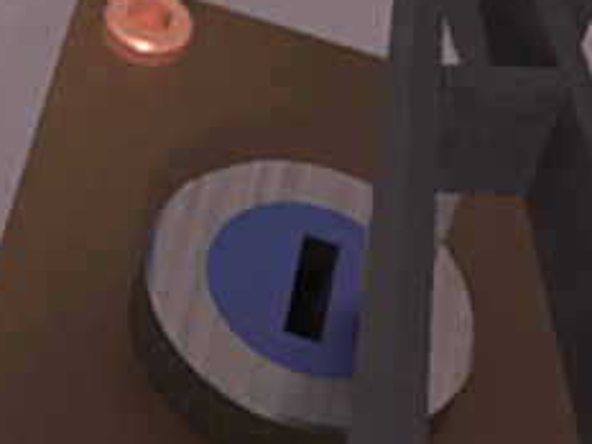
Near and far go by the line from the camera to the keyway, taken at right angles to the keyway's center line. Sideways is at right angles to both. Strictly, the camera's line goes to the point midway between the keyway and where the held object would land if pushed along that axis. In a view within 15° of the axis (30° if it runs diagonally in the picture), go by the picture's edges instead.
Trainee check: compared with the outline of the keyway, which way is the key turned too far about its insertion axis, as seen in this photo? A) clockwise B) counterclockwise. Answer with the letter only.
B
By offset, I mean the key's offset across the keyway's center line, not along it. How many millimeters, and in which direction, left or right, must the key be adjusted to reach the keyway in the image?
3.8 mm, left
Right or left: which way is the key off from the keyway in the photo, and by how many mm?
Right, 3.8 mm
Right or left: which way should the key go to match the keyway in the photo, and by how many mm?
Left, 3.8 mm
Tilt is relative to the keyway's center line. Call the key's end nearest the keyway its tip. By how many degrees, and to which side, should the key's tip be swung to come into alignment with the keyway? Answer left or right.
3 degrees, left
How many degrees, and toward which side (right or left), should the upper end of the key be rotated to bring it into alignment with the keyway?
3° to the right
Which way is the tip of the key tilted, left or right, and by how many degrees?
Right, 3 degrees
